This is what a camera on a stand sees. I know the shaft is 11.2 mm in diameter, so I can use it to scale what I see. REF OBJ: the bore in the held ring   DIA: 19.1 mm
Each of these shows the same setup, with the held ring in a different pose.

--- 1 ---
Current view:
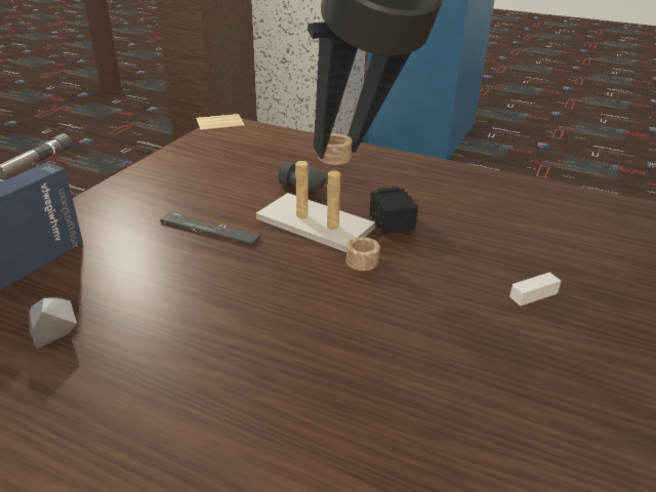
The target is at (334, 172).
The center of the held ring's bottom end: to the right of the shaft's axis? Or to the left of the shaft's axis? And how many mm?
0 mm
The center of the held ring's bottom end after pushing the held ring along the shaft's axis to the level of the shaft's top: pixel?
(334, 172)
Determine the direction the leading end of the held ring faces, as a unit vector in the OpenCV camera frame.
[-0.02, 0.84, 0.54]

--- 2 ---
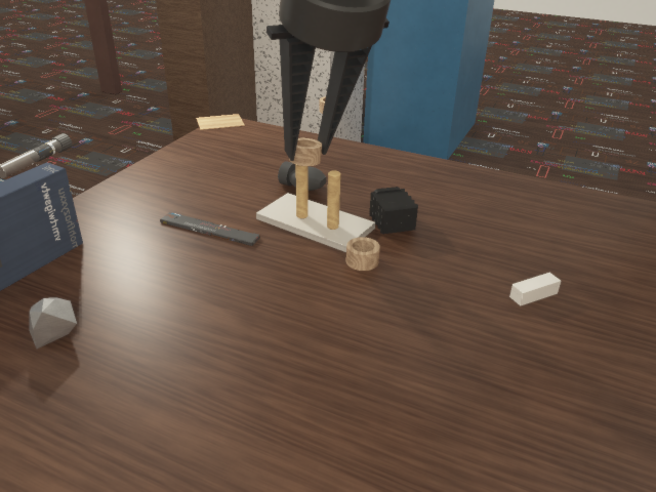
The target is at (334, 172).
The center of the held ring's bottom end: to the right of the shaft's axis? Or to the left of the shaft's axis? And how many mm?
Left, 26 mm
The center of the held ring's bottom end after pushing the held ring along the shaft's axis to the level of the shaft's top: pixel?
(304, 162)
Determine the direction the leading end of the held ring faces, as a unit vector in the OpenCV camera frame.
[-0.09, 0.87, 0.48]

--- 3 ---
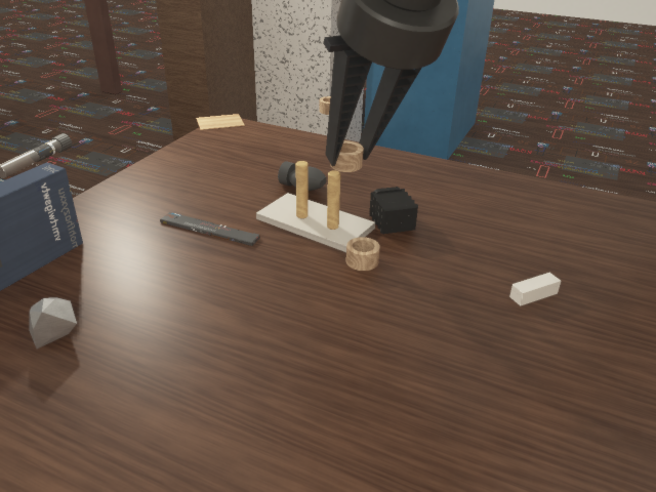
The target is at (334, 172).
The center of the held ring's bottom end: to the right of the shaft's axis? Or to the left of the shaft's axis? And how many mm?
Right, 10 mm
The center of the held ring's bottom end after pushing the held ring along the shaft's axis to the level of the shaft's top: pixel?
(345, 170)
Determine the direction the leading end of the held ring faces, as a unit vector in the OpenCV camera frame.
[-0.02, 0.82, 0.58]

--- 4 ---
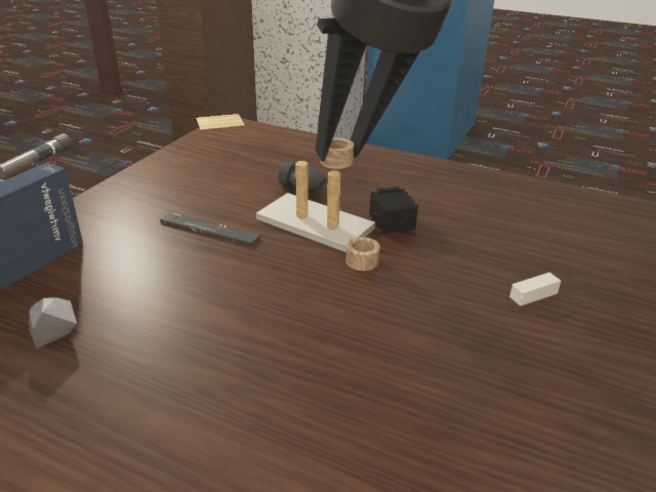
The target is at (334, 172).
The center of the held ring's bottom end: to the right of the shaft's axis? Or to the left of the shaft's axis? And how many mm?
Right, 2 mm
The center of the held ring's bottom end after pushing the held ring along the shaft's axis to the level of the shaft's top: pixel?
(336, 174)
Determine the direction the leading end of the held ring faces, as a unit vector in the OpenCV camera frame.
[-0.02, 0.84, 0.54]

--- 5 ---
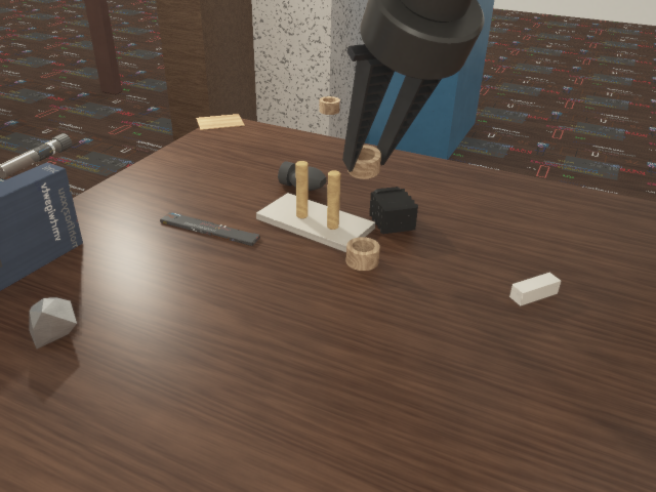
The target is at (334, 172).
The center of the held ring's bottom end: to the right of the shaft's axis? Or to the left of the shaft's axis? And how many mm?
Right, 26 mm
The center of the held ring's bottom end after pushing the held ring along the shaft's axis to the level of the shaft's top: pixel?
(363, 172)
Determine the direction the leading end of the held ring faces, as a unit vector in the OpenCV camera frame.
[0.02, 0.73, 0.69]

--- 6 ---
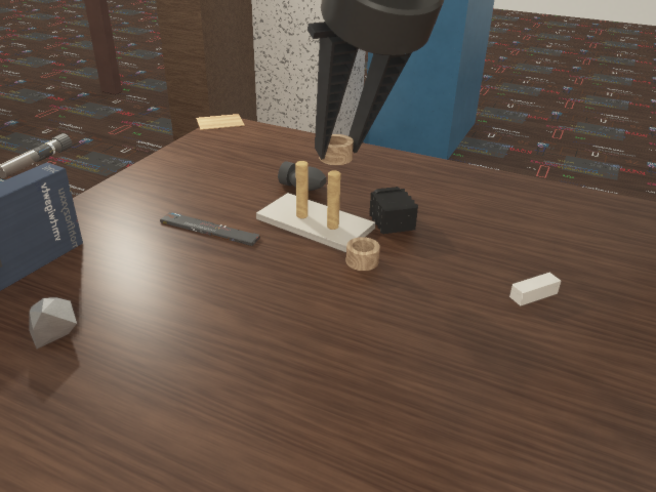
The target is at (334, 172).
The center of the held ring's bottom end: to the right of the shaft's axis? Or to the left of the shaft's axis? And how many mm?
Right, 1 mm
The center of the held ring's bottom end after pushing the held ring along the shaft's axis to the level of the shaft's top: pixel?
(335, 174)
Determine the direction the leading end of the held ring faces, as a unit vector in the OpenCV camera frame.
[-0.01, 0.84, 0.54]

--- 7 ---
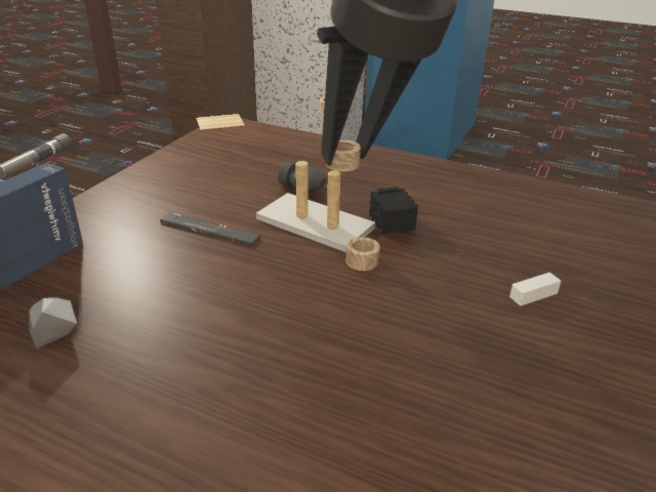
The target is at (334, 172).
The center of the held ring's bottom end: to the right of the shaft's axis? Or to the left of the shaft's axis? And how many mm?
Right, 7 mm
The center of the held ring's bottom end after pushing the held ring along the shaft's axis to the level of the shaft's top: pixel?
(342, 180)
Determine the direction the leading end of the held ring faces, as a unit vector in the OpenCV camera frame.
[-0.02, 0.84, 0.55]
